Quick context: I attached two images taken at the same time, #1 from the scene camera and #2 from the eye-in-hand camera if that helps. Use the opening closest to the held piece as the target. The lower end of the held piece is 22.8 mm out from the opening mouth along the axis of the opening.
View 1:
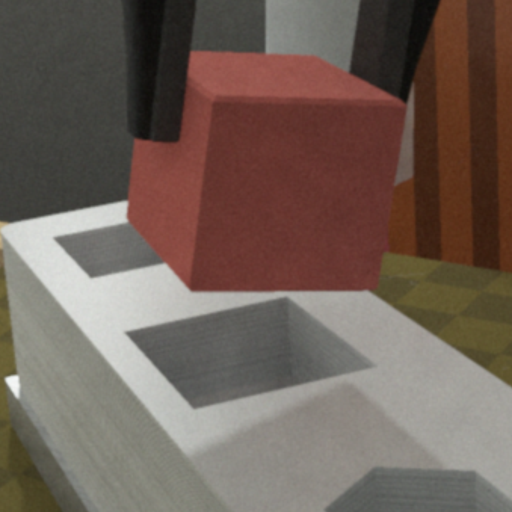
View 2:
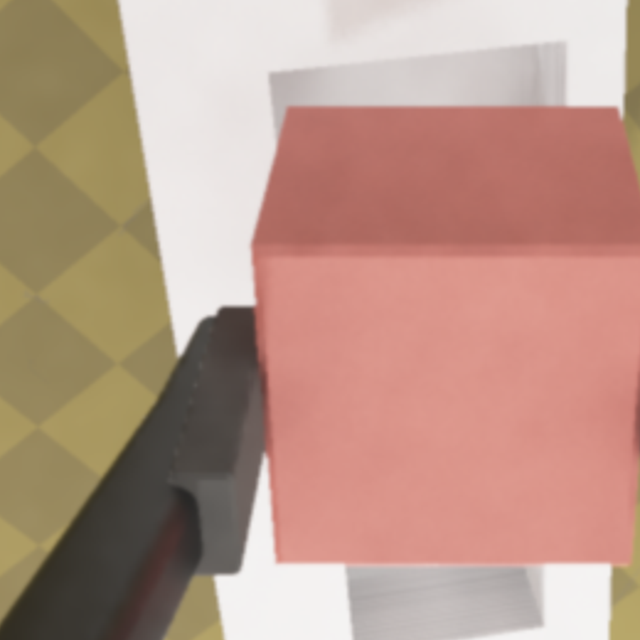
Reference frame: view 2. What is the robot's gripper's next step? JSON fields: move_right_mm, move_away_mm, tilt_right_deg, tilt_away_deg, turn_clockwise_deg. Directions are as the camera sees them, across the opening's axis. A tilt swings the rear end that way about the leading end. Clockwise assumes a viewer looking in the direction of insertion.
{"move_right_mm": -0.4, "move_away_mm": 2.8, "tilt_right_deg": 9, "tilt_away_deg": 6, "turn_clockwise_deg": -2}
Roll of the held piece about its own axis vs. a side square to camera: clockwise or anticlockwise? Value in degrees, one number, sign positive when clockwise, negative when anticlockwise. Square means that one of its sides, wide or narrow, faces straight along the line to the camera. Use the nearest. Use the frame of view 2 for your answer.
0
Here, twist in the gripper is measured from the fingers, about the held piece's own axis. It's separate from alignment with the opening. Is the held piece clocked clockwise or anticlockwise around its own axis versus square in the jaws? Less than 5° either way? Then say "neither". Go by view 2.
neither
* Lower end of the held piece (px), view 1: (244, 255)
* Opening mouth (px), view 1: (244, 348)
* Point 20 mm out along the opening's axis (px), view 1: (238, 264)
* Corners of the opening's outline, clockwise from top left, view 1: (123, 331), (286, 296), (378, 366), (193, 409)
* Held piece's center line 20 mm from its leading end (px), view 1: (256, 167)
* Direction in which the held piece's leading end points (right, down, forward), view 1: [-0.08, 0.97, 0.25]
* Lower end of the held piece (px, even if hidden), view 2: (452, 250)
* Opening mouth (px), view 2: (426, 192)
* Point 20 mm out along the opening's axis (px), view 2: (452, 258)
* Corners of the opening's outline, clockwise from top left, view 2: (267, 72), (567, 39), (566, 296), (296, 332)
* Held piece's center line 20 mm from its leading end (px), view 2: (452, 325)
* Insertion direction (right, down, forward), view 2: [-0.19, -0.53, 0.83]
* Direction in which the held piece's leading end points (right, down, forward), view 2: [0.00, -0.50, 0.86]
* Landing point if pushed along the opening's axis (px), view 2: (423, 175)
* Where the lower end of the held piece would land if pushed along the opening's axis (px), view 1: (251, 352)
